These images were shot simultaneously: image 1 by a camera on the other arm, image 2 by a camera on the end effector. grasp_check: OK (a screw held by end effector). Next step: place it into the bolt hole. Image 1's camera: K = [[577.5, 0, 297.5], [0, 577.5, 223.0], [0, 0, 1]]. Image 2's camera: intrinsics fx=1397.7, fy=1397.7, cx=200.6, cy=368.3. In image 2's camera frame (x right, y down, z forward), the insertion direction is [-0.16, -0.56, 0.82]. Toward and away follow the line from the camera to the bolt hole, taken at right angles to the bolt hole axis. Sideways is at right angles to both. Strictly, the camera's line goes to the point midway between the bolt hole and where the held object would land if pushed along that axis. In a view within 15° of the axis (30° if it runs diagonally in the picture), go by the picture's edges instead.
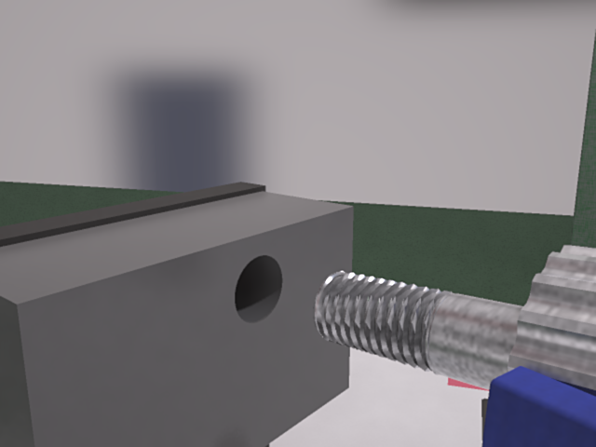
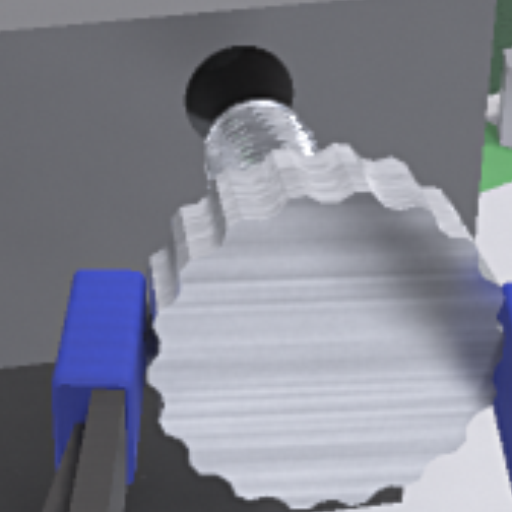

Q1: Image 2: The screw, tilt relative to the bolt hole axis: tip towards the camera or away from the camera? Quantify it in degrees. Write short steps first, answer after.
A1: Tip at [257, 151]
50 mm back along its center line: [314, 315]
If it were straight, that would be at [341, 340]
The difference has a component of 33.4 px towards the camera
At about 7.25 px/mm, that's 33.4 / 7.25 = 4.6 mm
Its tail end leans asin(4.6 / 50) = 5° that way, so its tip points away from the camera
=> Away, 5°

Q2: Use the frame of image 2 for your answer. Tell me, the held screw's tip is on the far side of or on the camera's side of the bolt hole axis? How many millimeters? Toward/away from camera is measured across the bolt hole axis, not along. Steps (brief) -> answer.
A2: Image 2: tip at [257, 151], bolt hole at [239, 98]
Image 1: tip at [335, 305], bolt hole at [259, 289]
Let g be the gap along the axis, d the offset away from image 2's camera, and s the offset to the right in image 2
s ≈ -0.8 mm
In image 2 it looks 7.8 mm out along the axis: 0.43 g + 0.9 d = 7.8
In image 1 it looks 17.0 mm out along the axis: 0.76 g + 0.48 d + 0.43 s = 17.0
Solving: g = 24.8 mm, d = -3.2 mm
=> Camera's side, 3.2 mm

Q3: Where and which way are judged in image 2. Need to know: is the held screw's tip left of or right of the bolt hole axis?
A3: Left

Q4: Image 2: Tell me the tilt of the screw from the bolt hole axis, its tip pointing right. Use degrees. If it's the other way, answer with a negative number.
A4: 2
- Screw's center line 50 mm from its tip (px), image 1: [572, 364]
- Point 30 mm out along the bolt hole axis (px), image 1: [359, 320]
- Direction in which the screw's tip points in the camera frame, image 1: [-0.73, -0.09, 0.68]
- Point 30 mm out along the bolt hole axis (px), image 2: [277, 183]
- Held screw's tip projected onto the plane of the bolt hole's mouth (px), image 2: [227, 83]
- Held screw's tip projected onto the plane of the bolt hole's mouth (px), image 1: [254, 281]
